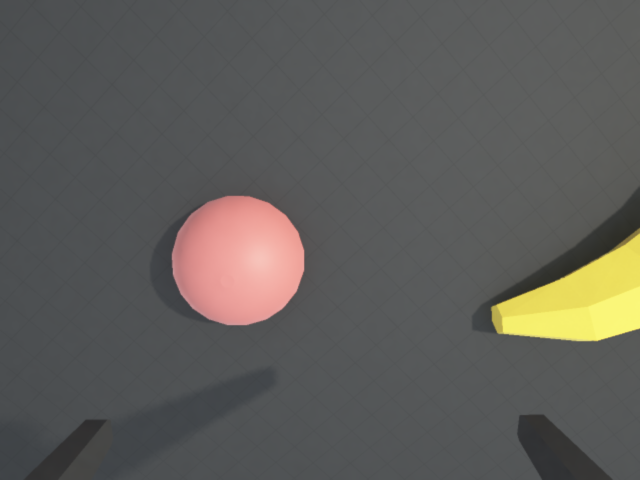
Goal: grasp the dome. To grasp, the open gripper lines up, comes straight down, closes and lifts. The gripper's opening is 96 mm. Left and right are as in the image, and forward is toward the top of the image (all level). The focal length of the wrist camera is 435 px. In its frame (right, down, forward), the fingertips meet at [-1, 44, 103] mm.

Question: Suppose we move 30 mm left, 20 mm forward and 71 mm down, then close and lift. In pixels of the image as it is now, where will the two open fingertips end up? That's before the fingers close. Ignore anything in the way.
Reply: [110, 259] and [362, 257]

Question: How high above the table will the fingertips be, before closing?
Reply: 5 mm

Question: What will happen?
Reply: It's held firmly, and lifts cleanly.
